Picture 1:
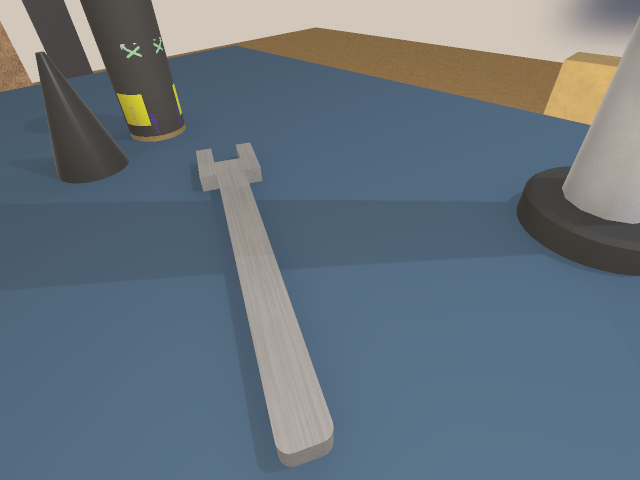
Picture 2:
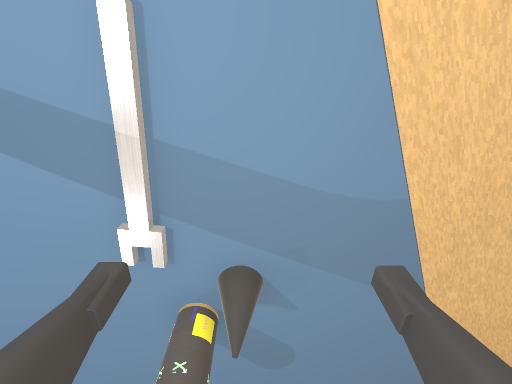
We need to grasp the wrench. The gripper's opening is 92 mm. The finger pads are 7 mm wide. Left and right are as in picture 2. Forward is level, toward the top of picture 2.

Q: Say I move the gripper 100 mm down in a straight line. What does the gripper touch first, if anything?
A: Nothing
